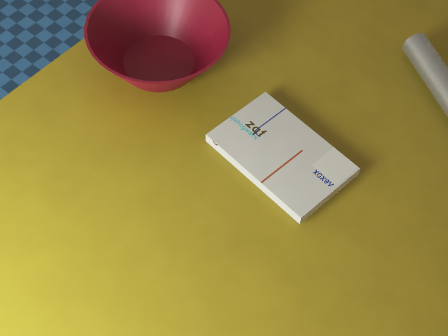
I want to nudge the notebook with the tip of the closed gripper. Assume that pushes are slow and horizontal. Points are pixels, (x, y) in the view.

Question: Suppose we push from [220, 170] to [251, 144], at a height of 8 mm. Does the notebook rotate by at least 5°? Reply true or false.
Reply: true
